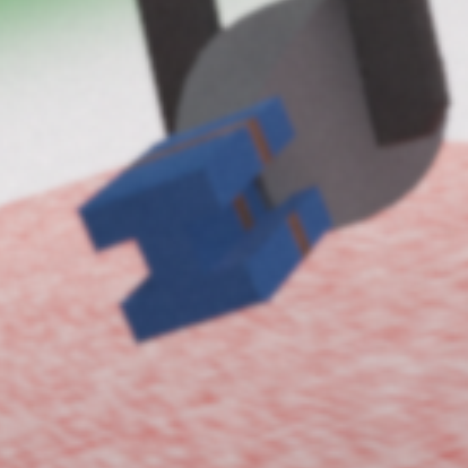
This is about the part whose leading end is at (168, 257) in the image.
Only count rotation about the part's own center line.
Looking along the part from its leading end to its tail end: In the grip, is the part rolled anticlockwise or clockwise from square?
Anticlockwise
